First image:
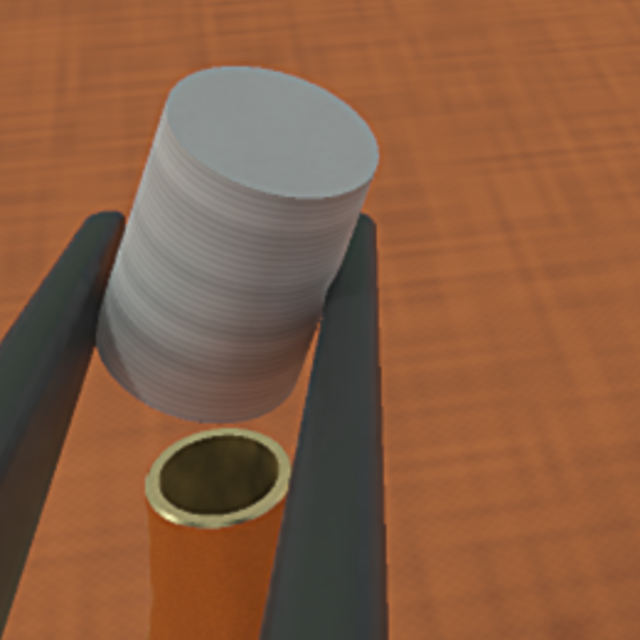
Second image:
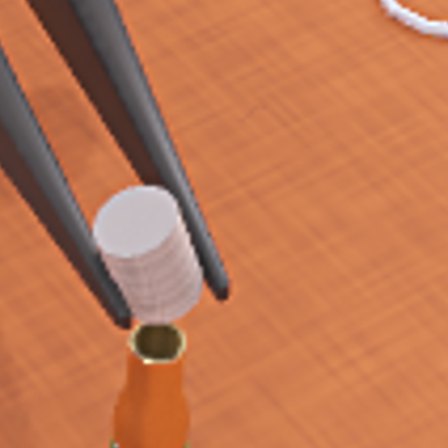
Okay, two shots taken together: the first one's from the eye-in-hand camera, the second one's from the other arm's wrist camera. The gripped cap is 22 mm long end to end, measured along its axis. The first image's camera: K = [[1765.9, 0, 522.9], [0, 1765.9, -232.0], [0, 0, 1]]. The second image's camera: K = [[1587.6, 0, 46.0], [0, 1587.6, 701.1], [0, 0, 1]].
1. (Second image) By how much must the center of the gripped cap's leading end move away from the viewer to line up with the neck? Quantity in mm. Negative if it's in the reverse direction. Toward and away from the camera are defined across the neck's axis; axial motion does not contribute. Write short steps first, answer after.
The second image: lower end at (163, 290), neck at (157, 340)
The first image: lower end at (197, 350), neck at (219, 474)
Let g be the gap along the axis, d the offset away from the second image's camera, and s the offset to the right in the second image
s ≈ 0.3 mm
In the second image it looks 10.0 mm out along the axis: 0.67 g + 0.75 d = 10.0
In the first image it looks 9.5 mm out along the axis: 0.78 g - 0.5 d + 0.38 s = 9.5
Solving: g = 13.1 mm, d = 1.6 mm
Answer: -1.6
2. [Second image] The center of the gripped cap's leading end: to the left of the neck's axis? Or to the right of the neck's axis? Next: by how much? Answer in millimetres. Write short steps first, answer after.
Lower end at (163, 290), neck at (157, 340)
Gap along the axis ≈ 13.0 mm
Pushed straight on, it lands at (159, 334)
Its miss has a component of 1.2 px to the right
Scale that way ≈ 4.77 px/mm
Offset = 1.2 / 4.77 = 0.3 mm
Answer: 0.3 mm right
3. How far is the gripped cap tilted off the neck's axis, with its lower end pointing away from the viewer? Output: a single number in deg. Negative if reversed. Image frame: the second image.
6
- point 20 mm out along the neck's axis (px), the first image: (209, 264)
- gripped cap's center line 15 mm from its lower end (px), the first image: (249, 198)
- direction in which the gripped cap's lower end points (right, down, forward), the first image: [-0.33, 0.89, 0.32]
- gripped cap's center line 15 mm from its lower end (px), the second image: (144, 243)
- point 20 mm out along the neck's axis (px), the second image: (163, 272)
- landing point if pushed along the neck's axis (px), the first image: (204, 485)
